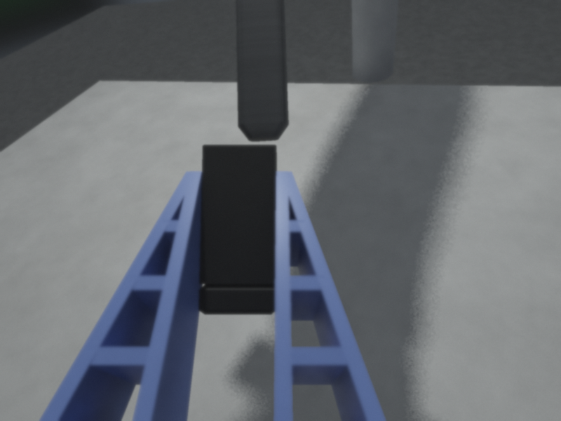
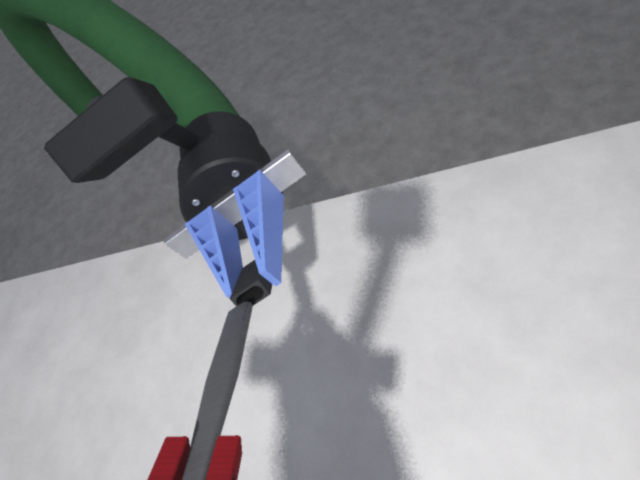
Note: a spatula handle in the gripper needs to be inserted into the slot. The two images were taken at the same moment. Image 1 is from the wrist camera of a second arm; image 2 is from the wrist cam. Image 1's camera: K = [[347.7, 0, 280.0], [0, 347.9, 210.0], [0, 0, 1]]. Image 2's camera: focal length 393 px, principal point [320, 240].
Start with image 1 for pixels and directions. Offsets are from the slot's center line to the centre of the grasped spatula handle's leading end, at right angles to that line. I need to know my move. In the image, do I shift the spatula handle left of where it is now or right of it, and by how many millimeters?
Left of it, 6.0 mm
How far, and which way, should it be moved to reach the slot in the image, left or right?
6.0 mm left
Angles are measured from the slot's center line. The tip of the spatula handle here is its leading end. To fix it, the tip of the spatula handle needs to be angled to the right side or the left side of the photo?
It needs to be angled to the left side.
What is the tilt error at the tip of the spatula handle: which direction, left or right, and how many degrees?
Right, 1.8°
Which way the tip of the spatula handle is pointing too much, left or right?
It points too much to the right.
